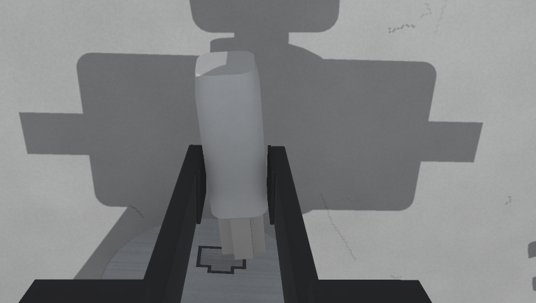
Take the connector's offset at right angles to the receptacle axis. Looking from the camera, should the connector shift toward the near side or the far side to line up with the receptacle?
Far side
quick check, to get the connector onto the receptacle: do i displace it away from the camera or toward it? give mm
away from the camera, 4.9 mm
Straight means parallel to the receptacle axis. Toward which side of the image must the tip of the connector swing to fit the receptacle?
Left
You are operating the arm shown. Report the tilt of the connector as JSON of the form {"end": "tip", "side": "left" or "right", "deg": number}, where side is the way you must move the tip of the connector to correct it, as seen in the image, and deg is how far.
{"end": "tip", "side": "left", "deg": 8}
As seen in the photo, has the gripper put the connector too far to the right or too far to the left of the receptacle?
It has put it too far to the right.
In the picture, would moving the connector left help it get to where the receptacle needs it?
Yes
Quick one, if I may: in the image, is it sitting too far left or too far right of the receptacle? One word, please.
right
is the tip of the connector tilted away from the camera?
yes
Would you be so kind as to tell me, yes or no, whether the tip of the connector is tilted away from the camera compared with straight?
Yes
